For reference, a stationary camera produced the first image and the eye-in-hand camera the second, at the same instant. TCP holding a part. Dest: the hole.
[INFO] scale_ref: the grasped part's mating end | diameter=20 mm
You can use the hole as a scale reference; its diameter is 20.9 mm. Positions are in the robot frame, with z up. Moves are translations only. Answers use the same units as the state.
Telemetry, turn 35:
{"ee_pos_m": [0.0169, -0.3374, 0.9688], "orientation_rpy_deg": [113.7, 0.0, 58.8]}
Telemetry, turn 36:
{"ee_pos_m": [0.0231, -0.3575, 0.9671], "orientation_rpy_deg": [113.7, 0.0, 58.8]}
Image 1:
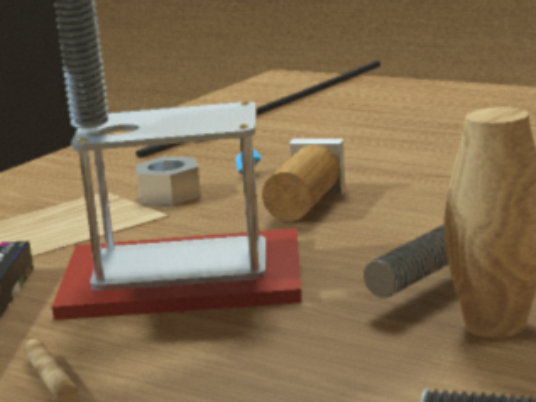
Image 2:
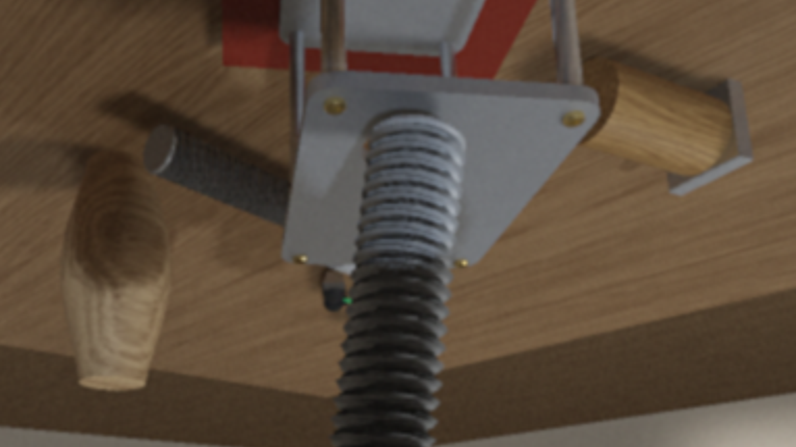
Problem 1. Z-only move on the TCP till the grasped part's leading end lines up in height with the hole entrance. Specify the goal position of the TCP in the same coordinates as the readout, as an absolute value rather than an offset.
[0.0231, -0.3575, 0.9618]
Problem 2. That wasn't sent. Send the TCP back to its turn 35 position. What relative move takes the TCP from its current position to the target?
[-0.0062, 0.0201, 0.0017]
